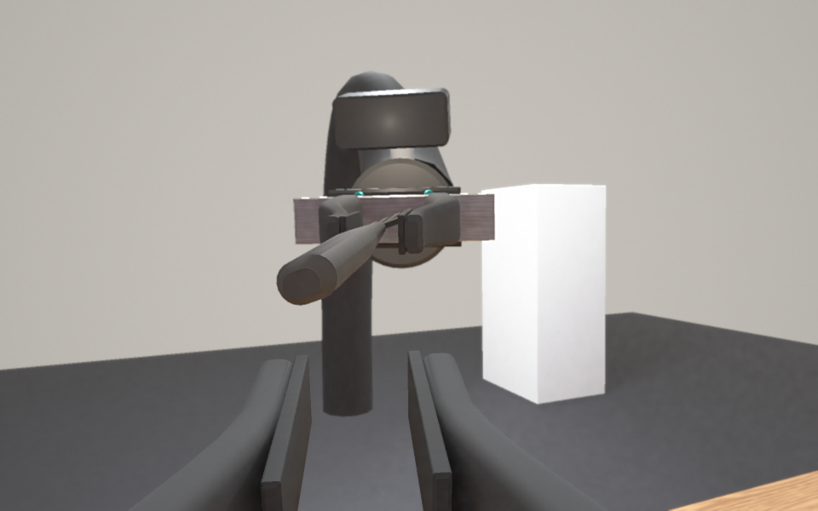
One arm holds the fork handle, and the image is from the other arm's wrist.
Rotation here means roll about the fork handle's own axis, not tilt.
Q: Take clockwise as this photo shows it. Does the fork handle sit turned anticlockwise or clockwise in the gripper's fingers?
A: Anticlockwise
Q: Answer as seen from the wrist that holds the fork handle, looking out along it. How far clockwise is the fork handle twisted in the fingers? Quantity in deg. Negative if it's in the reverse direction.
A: +19
